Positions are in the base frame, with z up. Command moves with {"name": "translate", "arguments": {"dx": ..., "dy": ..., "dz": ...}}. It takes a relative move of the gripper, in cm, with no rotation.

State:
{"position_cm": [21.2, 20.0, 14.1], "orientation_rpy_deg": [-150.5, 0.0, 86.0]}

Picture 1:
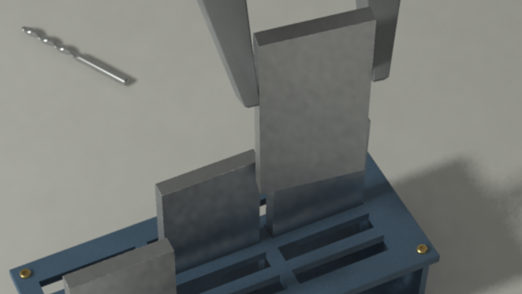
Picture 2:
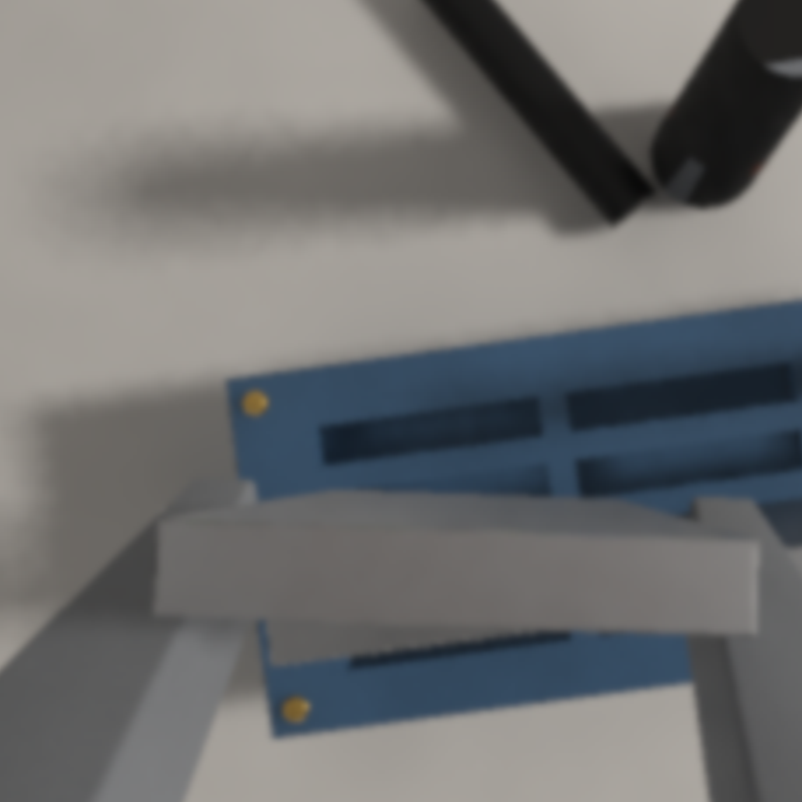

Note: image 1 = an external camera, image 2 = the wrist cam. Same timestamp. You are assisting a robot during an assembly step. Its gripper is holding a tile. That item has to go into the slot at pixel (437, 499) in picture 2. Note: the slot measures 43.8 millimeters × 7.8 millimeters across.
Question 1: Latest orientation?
[-150.5, 0.0, 86.0]
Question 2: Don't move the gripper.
{"name": "translate", "arguments": {"dx": 0.0, "dy": 0.0, "dz": 0.0}}
